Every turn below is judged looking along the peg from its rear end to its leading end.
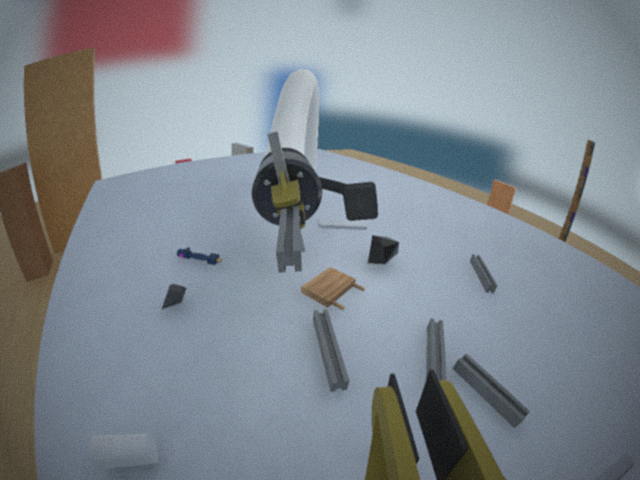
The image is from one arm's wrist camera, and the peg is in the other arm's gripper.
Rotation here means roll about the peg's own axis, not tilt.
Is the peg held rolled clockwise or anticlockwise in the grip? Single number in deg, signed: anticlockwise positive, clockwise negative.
9
